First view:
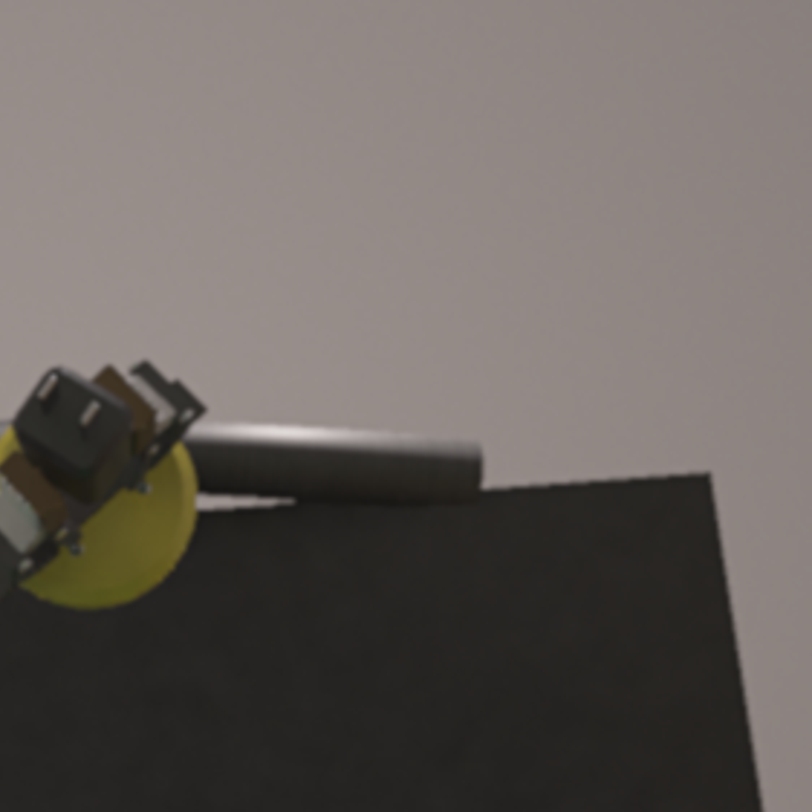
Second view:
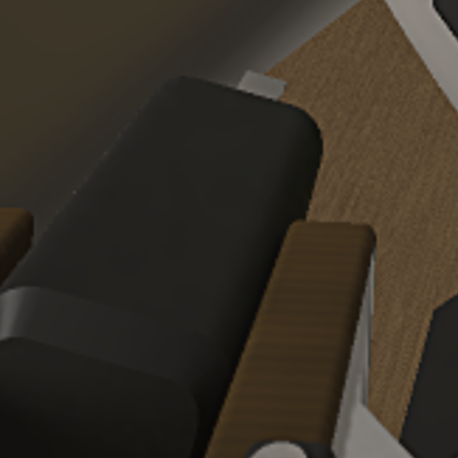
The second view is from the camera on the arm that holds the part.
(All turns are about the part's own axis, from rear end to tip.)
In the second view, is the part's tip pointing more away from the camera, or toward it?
away
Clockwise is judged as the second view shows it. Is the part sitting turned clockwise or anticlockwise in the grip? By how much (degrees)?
12° clockwise
